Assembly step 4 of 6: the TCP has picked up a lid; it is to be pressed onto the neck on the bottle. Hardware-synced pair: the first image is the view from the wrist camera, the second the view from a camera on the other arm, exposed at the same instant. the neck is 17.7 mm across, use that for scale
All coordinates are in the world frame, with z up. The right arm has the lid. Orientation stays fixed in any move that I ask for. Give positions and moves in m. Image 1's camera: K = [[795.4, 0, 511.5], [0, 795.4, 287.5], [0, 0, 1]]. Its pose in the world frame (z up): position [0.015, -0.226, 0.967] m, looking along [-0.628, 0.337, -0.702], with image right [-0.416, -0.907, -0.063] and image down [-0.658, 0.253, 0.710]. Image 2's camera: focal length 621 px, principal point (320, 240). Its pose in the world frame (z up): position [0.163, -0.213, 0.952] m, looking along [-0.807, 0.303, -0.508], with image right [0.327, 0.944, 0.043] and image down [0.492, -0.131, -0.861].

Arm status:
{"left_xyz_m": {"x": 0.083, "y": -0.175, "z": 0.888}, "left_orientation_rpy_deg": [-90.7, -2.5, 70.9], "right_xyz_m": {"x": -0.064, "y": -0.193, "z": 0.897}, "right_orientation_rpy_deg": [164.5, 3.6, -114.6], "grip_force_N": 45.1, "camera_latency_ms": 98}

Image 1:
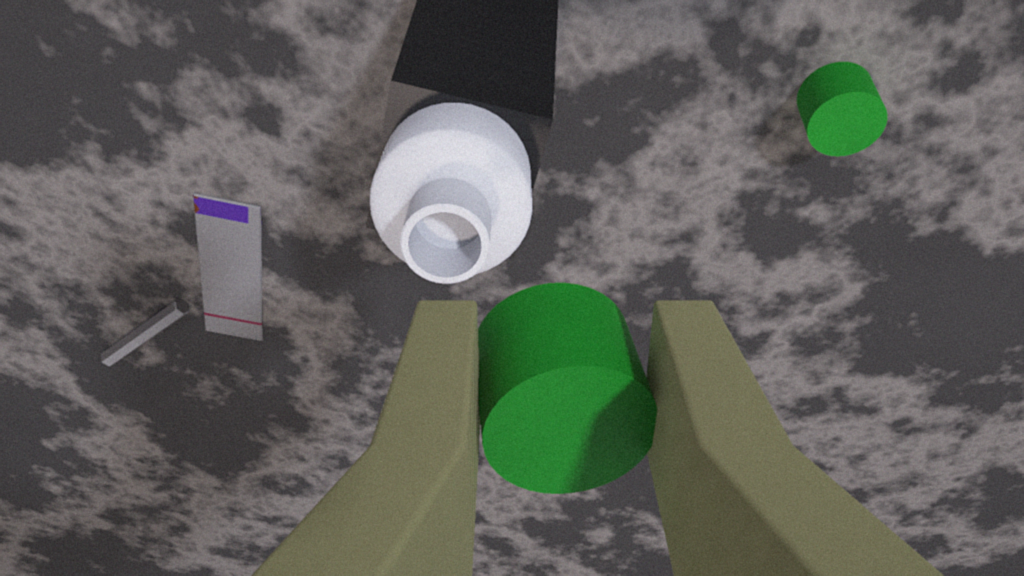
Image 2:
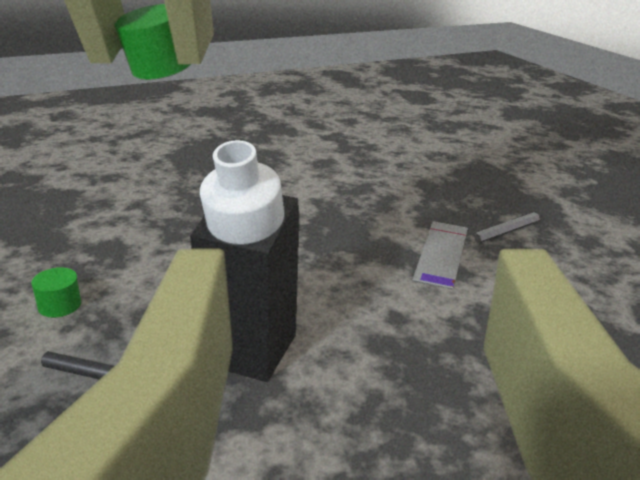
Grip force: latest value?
45.1 N
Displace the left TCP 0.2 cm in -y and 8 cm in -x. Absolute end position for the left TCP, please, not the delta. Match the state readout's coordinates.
{"x": 0.003, "y": -0.177, "z": 0.888}
